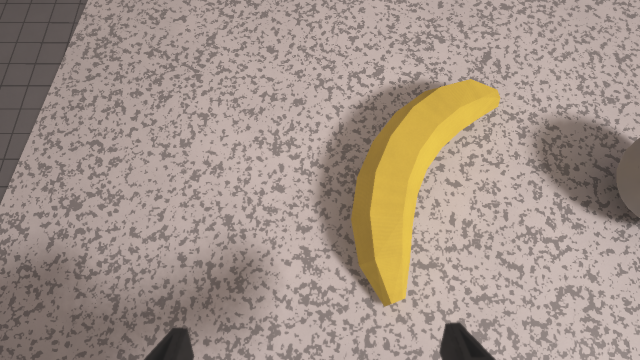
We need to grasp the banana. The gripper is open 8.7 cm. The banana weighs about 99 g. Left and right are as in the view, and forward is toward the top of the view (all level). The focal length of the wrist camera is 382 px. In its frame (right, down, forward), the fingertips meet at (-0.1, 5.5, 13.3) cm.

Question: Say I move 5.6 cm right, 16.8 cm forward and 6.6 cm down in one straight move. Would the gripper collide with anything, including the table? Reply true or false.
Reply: true

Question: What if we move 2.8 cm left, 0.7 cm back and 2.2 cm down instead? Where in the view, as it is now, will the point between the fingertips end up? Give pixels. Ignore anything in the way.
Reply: (246, 358)

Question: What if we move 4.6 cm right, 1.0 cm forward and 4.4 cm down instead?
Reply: (415, 313)

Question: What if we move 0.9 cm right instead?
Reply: (342, 339)

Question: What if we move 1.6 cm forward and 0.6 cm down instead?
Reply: (317, 293)

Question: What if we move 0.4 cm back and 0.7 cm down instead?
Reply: (317, 350)
